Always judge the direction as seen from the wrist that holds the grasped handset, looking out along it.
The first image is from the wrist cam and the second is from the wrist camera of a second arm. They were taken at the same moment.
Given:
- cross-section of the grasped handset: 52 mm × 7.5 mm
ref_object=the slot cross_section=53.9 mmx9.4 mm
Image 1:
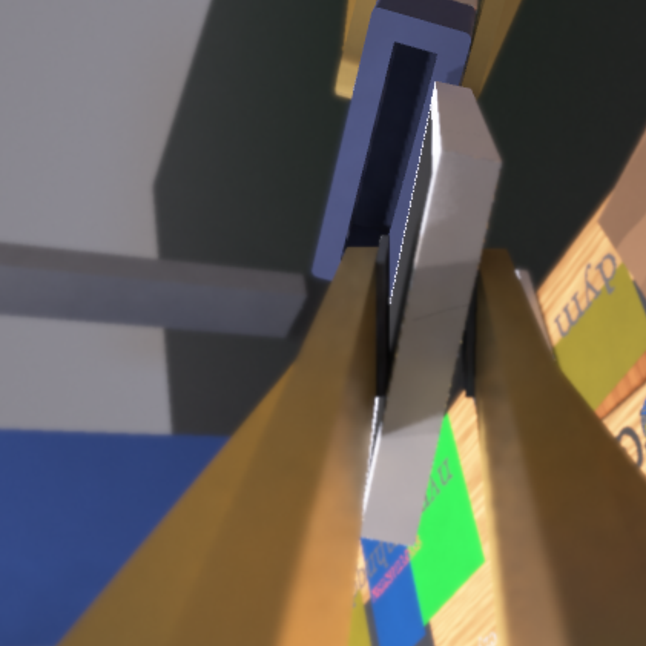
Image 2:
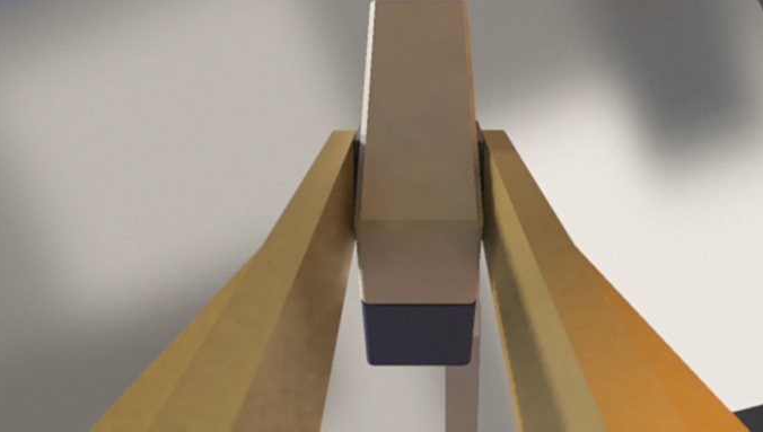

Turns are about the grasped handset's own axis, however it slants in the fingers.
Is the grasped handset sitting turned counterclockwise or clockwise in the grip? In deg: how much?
clockwise, 11°

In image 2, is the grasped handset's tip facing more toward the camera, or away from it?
toward
